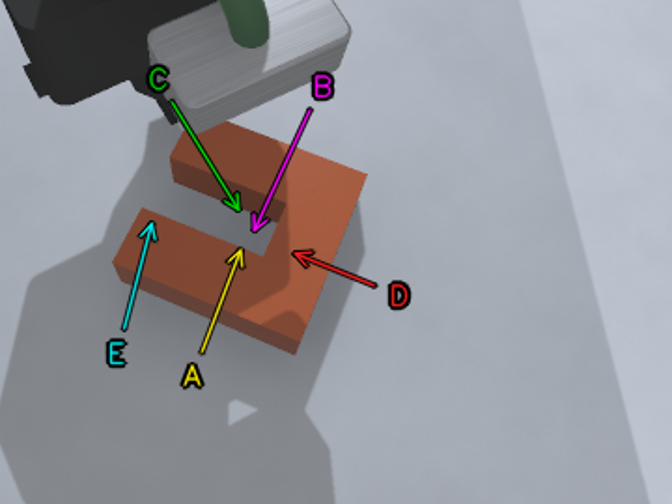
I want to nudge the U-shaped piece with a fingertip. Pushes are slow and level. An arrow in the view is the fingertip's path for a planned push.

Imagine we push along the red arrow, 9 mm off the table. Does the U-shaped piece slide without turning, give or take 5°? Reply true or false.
true
